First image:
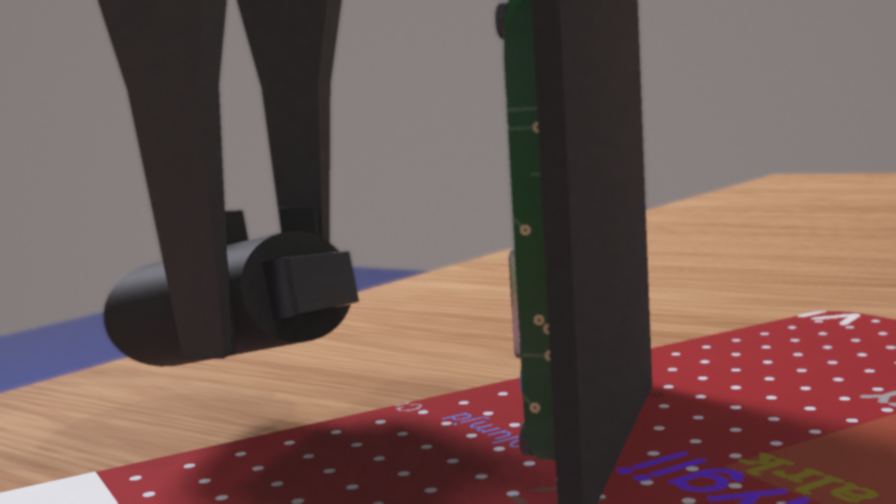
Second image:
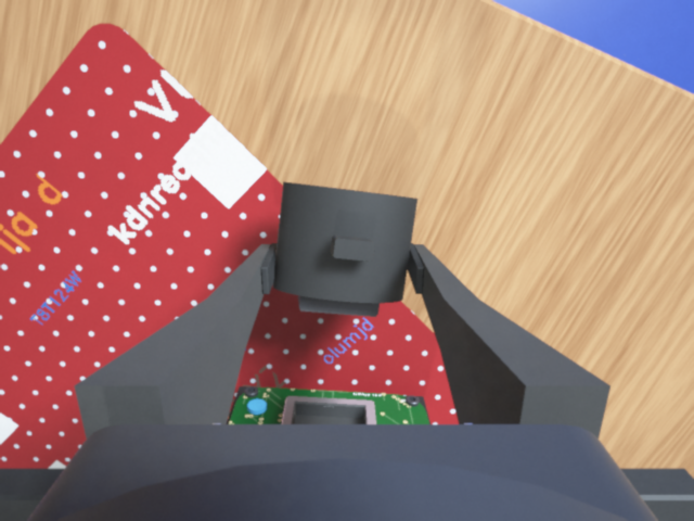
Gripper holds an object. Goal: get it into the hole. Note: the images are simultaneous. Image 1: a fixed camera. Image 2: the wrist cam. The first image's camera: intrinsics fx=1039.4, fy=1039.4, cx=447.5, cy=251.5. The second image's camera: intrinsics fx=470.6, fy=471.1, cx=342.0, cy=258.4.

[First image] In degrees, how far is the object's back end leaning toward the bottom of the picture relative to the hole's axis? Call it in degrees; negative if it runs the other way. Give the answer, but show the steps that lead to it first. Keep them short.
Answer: Tip at [325, 280]
30 mm back along its center line: [217, 303]
If it were straight, that would be at [208, 281]
The difference has a component of 22.2 px toward the bottom of the picture
At about 4.28 px/mm, that's 22.2 / 4.28 = 5.2 mm
Its back end leans asin(5.2 / 30) = 10° that way, so its tip points toward the top of the picture
=> +10
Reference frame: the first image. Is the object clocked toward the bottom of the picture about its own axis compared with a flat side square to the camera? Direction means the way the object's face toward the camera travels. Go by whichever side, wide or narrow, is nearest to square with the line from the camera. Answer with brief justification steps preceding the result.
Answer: Across its tip, its midline runs from [320, 254] to [331, 307]
Square to the camera, that would run from [320, 254] to [331, 306]
So it's rolled about 2° toward the top of the picture
=> No
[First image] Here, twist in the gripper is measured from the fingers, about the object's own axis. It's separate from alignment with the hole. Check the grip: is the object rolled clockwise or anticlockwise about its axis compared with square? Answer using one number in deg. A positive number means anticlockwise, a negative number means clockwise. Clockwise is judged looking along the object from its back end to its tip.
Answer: +8
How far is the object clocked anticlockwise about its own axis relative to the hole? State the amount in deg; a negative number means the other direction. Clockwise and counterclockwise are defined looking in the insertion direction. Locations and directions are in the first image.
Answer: +7
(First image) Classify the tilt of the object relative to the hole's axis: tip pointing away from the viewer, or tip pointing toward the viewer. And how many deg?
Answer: 5° toward
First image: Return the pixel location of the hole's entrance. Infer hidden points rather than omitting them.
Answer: [533, 287]
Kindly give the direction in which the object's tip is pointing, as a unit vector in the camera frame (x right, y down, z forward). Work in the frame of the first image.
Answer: [0.90, -0.19, -0.40]
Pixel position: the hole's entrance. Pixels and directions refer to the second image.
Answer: [329, 414]
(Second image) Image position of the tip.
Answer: [336, 309]
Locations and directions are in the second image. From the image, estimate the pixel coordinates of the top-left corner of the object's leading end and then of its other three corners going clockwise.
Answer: [299, 301], [369, 307], [375, 317], [300, 310]
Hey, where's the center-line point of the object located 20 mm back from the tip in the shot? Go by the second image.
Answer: [343, 255]
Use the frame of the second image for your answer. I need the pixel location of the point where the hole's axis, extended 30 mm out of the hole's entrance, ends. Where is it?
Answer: [334, 348]
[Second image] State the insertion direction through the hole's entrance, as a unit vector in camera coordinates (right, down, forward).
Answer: [-0.07, 0.94, 0.34]
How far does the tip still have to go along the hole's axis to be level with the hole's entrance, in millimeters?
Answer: 47.6 mm
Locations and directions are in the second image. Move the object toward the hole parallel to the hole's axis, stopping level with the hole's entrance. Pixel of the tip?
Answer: [329, 417]
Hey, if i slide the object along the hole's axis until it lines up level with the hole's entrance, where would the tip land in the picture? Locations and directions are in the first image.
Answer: [532, 279]
